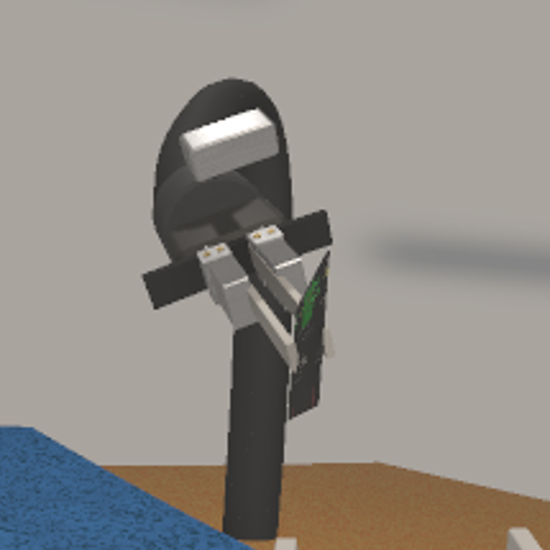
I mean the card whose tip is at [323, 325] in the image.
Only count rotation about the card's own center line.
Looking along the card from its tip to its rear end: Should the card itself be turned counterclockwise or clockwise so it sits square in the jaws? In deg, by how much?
counterclockwise, 27 degrees
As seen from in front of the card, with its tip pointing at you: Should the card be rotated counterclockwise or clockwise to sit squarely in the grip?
counterclockwise
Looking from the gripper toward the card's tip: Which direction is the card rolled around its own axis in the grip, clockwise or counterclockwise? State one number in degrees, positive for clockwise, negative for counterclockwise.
-27
